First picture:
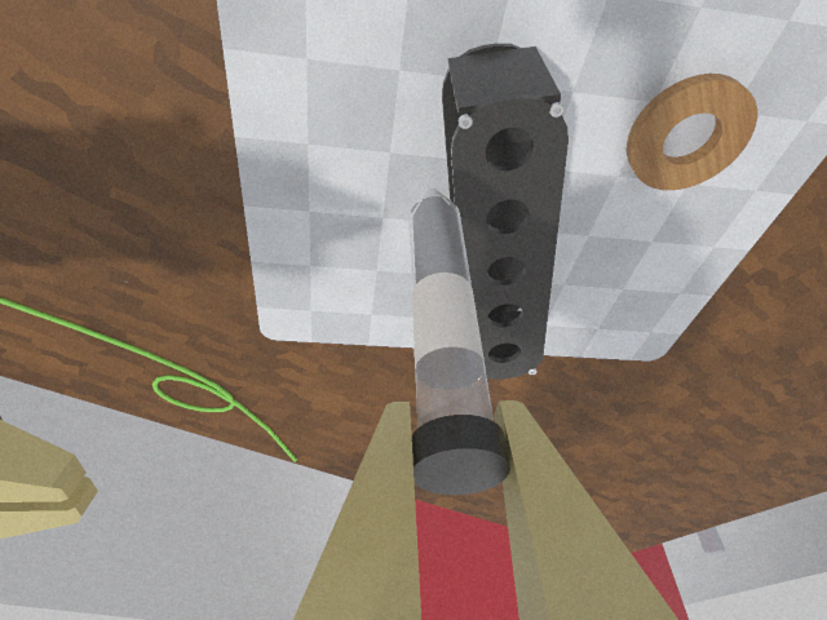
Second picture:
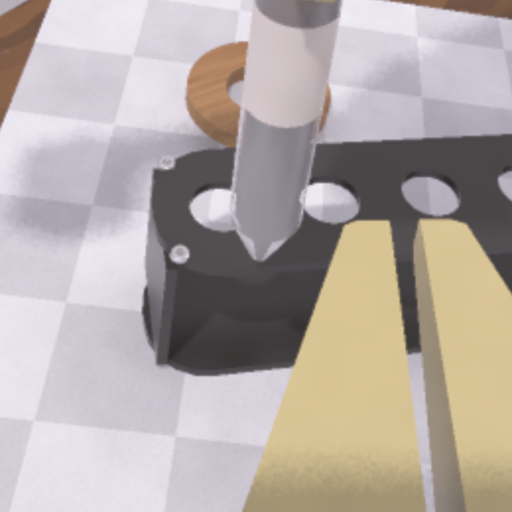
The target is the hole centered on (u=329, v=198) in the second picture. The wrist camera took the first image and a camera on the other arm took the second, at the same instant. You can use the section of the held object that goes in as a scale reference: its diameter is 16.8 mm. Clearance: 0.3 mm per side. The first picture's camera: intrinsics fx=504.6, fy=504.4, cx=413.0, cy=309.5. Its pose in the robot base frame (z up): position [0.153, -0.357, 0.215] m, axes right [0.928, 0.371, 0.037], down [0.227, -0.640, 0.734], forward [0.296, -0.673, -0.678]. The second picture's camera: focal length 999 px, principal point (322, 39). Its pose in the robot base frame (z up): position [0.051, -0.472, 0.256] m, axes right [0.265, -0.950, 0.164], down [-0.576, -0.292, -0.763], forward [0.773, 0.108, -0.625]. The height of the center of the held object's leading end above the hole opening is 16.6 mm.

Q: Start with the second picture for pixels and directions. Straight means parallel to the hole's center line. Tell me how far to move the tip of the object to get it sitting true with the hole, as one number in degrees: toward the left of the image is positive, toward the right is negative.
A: 2°
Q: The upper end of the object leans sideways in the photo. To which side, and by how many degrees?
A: Left, 2°
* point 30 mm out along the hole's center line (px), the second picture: (349, 121)
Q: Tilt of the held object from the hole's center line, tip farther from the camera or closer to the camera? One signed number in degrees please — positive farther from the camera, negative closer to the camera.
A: 1
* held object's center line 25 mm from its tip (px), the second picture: (270, 183)
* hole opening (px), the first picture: (507, 217)
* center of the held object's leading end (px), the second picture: (259, 254)
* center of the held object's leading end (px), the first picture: (431, 192)
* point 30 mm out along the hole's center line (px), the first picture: (521, 267)
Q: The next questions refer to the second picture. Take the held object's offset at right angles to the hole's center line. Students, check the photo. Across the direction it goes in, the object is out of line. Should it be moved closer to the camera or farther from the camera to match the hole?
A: Farther
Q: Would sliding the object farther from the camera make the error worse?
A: No
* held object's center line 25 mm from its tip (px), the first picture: (436, 237)
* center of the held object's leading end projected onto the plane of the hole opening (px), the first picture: (429, 167)
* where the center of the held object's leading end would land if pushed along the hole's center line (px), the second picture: (251, 296)
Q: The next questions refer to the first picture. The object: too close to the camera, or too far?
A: Too close
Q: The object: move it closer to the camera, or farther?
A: Farther
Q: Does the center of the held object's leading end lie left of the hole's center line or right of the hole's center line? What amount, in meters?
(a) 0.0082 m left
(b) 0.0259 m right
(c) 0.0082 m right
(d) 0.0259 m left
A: d
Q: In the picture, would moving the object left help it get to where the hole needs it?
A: No
